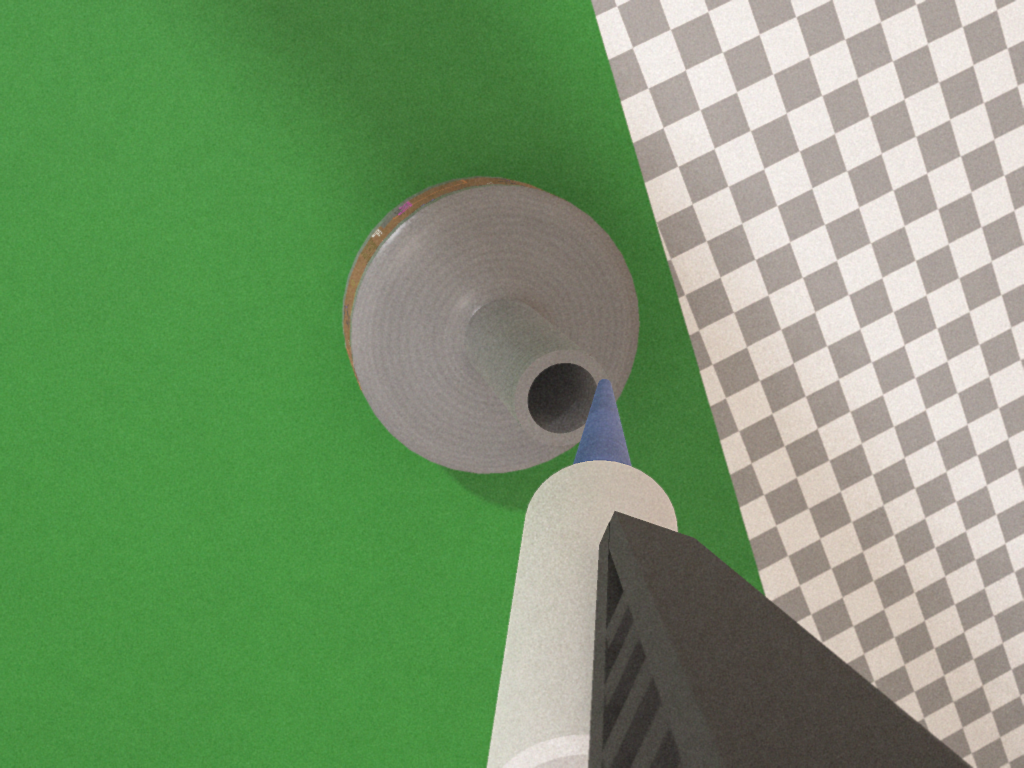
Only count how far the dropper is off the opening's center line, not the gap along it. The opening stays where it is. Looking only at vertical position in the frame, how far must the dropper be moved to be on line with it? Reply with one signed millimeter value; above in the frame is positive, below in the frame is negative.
-9 mm
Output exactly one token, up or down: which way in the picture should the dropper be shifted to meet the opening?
down
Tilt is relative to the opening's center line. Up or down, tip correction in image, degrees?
Down 6°
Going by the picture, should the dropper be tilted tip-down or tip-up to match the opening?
tip-down
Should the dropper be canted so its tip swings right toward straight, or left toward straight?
Left
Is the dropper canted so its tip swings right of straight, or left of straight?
Right
